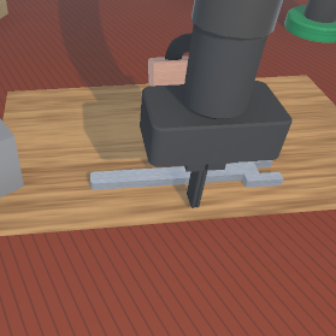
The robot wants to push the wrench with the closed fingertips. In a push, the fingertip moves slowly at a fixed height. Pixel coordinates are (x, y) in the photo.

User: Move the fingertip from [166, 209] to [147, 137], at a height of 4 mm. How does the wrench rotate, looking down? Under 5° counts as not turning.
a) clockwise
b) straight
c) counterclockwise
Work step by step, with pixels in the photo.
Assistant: In the photo, it goes mostly up.
The center of mass is at [192, 174].
The push's line passes left of the center of mass.
Pushing up, left of the center of mass, turns it clockwise.
Answer: a
